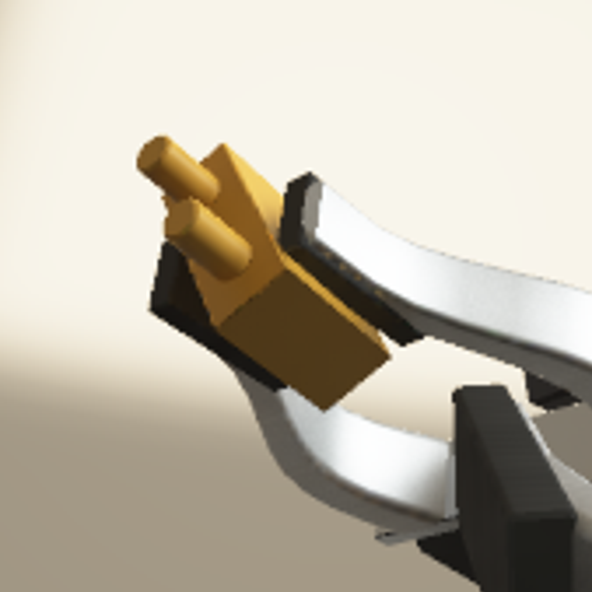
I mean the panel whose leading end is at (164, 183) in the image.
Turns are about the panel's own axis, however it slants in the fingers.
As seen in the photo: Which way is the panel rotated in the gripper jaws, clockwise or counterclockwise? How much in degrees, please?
29.6° counterclockwise

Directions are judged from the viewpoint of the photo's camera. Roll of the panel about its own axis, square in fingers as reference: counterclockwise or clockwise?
Counterclockwise

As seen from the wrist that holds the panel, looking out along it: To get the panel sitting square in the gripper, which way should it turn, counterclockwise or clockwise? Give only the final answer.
Counterclockwise

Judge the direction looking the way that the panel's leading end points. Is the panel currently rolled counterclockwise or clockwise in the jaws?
Clockwise
